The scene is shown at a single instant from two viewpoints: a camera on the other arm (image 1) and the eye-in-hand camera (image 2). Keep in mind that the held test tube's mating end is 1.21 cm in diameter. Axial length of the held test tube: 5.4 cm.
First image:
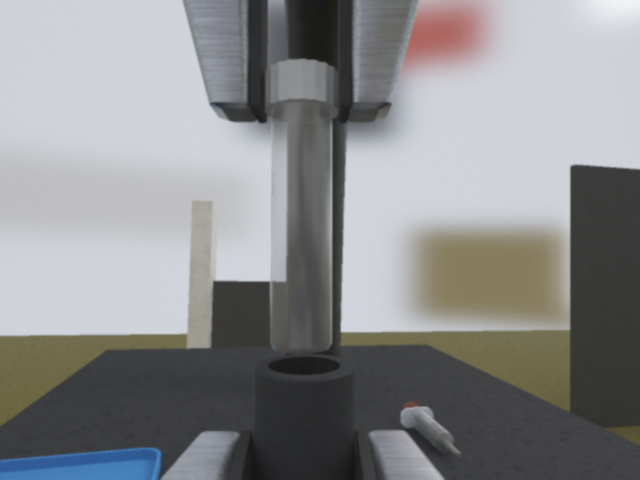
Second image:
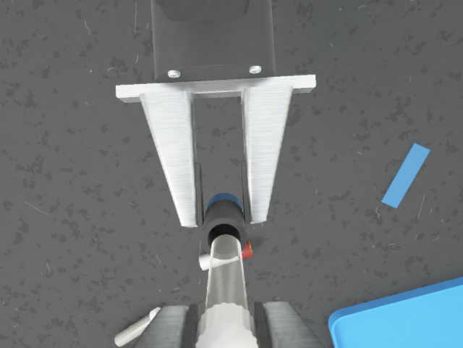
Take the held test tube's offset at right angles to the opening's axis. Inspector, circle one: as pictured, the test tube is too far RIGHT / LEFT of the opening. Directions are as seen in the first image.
Left

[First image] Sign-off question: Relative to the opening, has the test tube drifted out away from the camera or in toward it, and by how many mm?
Out away from the camera, 2 mm

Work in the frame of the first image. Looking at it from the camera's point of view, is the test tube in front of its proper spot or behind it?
behind

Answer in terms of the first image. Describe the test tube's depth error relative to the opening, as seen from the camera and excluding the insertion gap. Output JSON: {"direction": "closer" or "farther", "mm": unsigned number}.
{"direction": "farther", "mm": 2}
